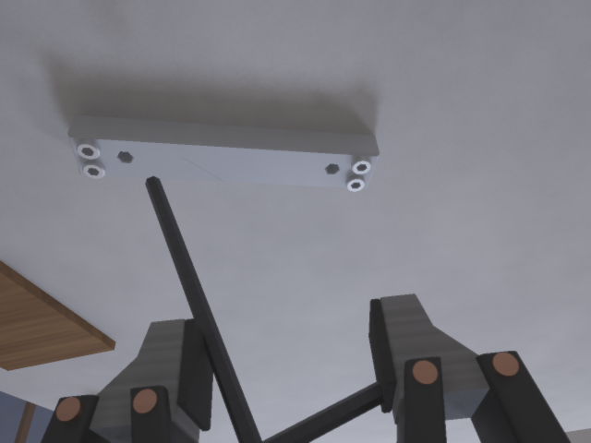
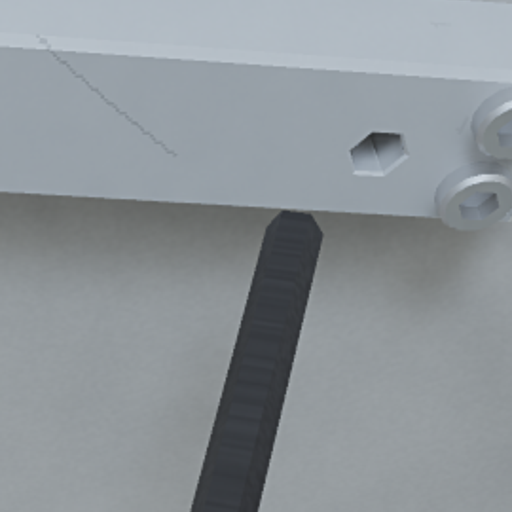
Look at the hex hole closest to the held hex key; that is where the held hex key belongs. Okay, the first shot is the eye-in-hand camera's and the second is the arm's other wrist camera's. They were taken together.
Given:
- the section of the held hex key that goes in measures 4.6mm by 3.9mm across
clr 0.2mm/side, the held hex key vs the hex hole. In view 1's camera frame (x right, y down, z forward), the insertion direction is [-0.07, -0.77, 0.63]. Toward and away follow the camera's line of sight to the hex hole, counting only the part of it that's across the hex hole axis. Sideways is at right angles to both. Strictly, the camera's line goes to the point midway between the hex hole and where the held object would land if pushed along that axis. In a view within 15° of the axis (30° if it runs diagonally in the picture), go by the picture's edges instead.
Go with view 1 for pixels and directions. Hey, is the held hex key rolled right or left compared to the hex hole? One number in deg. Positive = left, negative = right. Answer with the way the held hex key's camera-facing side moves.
14
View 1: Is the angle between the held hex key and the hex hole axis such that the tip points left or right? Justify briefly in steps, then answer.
Tip at (152, 180)
50 mm back along its center line: (204, 319)
If it were straight, that would be at (123, 333)
The difference has a component of 75.2 px right
At about 4.33 px/mm, that's 75.2 / 4.33 = 17.4 mm
Its rear end leans asin(17.4 / 50) = 20° that way, so its tip points left
Answer: Left
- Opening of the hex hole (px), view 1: (125, 157)
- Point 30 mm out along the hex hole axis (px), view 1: (105, 232)
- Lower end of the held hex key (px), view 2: (295, 228)
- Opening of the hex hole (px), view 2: (378, 154)
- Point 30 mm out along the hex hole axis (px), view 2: (473, 427)
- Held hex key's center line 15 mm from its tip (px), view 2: (263, 357)
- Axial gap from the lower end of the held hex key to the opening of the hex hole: 9.6 mm
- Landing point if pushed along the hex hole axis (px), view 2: (271, 148)
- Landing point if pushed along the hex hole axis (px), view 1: (156, 159)
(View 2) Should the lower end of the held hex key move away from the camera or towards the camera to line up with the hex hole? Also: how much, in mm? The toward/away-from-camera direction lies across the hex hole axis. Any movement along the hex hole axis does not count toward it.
4.8 mm away
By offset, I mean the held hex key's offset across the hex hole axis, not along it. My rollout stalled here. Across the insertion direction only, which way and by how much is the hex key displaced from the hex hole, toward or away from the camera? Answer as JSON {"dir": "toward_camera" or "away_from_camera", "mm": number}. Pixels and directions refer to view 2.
{"dir": "toward_camera", "mm": 4.8}
